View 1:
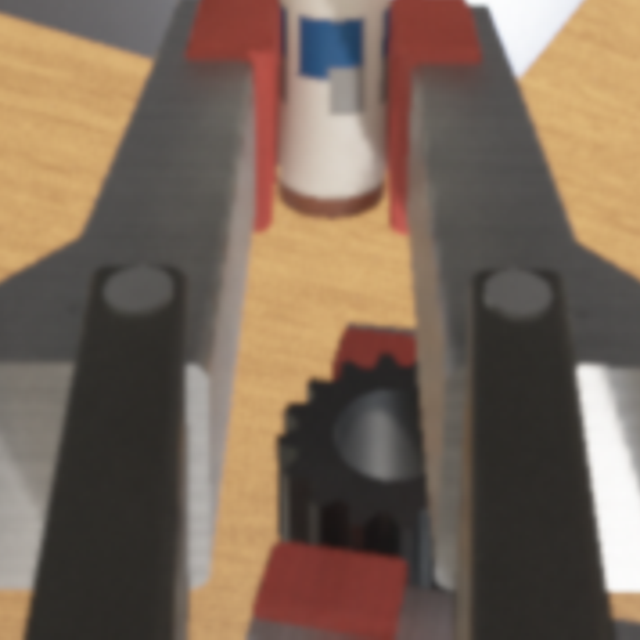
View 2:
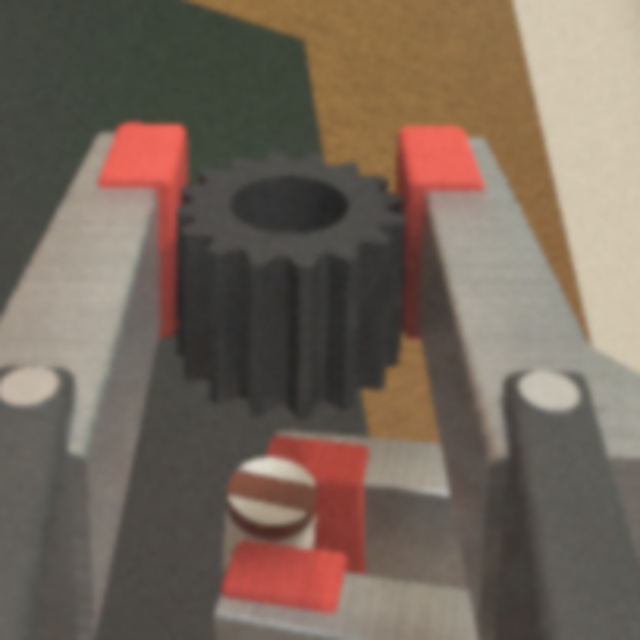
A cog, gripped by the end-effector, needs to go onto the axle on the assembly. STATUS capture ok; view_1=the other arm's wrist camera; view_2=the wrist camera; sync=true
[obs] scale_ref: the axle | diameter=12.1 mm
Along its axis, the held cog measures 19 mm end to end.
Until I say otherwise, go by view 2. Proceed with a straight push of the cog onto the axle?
Not yet. Tilt the cog's rear end 3° right, pivoting on its leading end. Shift the cog 8.2 mm to the far side. Then guide it straight on.
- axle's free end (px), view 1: [331, 192]
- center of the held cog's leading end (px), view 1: [395, 432]
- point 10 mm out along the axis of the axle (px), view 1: [329, 274]
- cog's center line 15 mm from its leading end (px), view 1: [395, 544]
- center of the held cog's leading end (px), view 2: [288, 343]
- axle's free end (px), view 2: [272, 490]
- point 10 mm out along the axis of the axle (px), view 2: [277, 426]
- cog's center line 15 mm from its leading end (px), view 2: [289, 232]
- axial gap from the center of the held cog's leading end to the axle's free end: 28.1 mm
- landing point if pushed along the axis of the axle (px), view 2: [273, 537]
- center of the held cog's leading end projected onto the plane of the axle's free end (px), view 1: [402, 202]
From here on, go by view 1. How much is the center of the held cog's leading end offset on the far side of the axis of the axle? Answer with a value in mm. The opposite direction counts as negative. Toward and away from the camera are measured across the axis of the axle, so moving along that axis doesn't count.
-1.8
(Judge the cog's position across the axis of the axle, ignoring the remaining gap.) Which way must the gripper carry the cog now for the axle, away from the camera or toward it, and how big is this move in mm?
Away from the camera, 1.8 mm.
